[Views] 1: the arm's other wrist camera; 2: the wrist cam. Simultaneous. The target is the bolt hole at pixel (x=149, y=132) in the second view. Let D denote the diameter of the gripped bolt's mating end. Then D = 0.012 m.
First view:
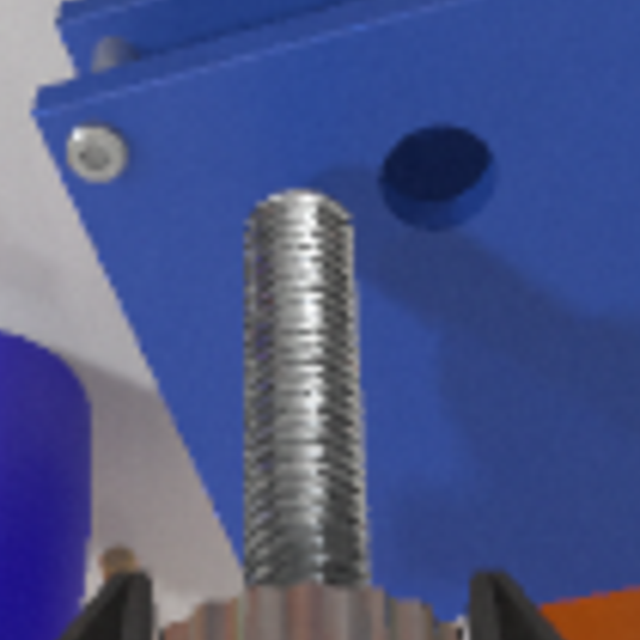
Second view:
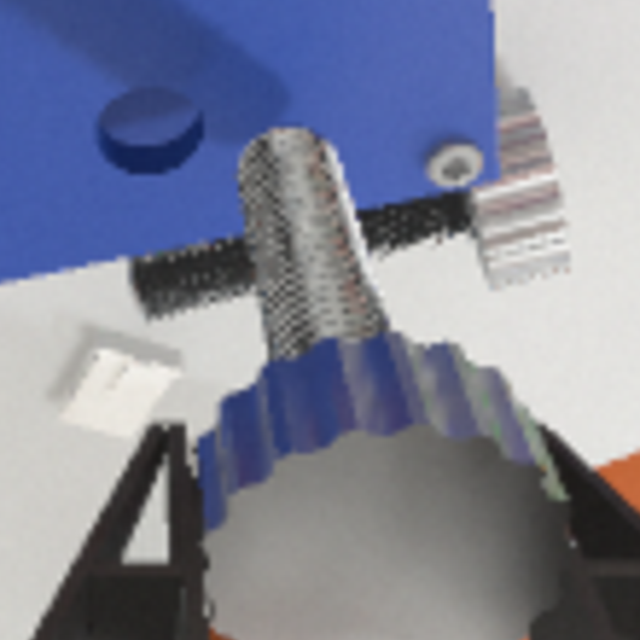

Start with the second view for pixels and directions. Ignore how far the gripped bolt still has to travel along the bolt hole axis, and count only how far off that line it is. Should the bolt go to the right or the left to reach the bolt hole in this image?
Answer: The left
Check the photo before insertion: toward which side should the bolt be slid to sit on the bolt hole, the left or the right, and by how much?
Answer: The left, 15.4 mm
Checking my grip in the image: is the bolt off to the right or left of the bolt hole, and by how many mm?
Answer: Right, 15.4 mm
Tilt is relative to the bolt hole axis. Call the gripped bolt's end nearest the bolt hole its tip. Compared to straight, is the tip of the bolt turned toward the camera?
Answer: No
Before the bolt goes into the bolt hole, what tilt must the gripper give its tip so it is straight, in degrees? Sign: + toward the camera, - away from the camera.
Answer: +11°
